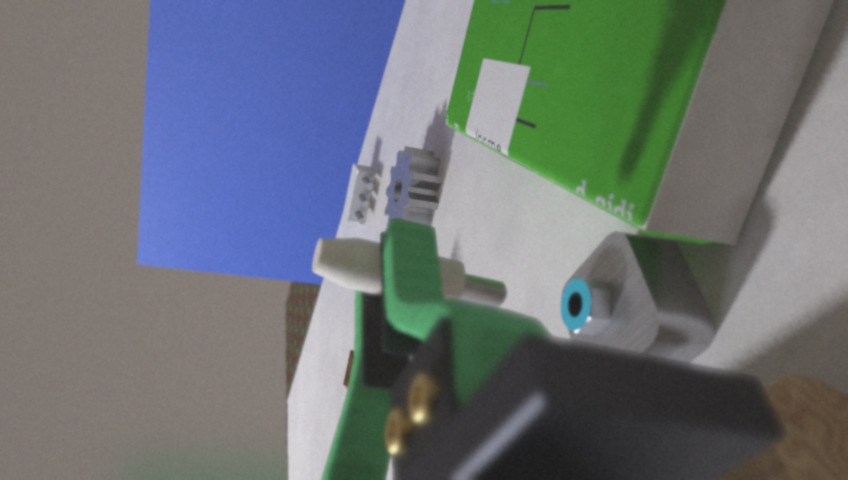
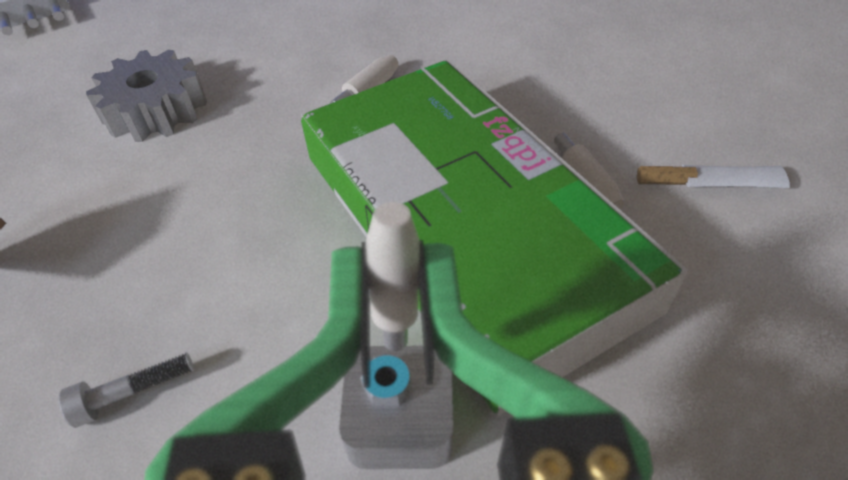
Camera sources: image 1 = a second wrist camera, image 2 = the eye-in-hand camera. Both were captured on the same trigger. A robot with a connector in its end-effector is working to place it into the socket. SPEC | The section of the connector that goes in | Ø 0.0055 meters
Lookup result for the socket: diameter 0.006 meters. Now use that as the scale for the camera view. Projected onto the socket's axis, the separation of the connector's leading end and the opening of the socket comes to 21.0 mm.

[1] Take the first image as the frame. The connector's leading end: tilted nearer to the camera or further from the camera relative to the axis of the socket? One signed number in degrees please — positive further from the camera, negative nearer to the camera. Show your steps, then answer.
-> Leading end at x=502, y=294
30 mm back along its center line: x=365, y=265
If it were straight, that would be at x=363, y=278
The difference has a component of 0.4 px further from the camera
At about 1.28 px/mm, that's 0.4 / 1.28 = 0.3 mm
Its back end leans asin(0.3 / 30) = 1° that way, so its leading end points nearer to the camera
Final answer: -1

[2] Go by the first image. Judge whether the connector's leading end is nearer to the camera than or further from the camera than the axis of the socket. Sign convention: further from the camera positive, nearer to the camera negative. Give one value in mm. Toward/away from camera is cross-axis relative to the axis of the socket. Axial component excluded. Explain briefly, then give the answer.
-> The first image: leading end at x=502, y=294, socket at x=575, y=304
The second image: leading end at x=395, y=342, socket at x=385, y=376
Let g be the gap along the axis, d the offset away from the first image's camera, and s the offset downward in the first image
s ≈ -0.3 mm
In the first image it looks 14.7 mm out along the axis: 0.83 g + 0.56 d = 14.7
In the second image it looks 3.4 mm across the axis (right is positive): -0.67 d - 0.74 s = 3.4
Solving: g = 20.9 mm, d = -4.7 mm
Final answer: -4.7

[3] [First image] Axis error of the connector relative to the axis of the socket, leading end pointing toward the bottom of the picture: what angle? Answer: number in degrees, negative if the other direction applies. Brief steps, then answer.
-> Leading end at x=502, y=294
30 mm back along its center line: x=365, y=265
If it were straight, that would be at x=363, y=278
The difference has a component of 13.6 px toward the top of the picture
At about 5.19 px/mm, that's 13.6 / 5.19 = 2.6 mm
Its back end leans asin(2.6 / 30) = 5° that way, so its leading end points toward the bottom of the picture
Final answer: 5
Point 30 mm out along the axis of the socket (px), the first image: x=454, y=290
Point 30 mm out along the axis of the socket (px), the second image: x=375, y=310
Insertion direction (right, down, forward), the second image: [0.03, 0.64, 0.77]
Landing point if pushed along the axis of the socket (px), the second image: x=401, y=385
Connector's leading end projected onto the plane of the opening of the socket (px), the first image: x=587, y=304

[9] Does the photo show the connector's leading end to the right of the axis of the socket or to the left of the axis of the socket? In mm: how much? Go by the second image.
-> 3.5 mm right

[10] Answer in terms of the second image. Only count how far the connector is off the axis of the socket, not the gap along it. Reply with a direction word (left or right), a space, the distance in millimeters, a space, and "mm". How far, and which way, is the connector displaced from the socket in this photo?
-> right 3.5 mm
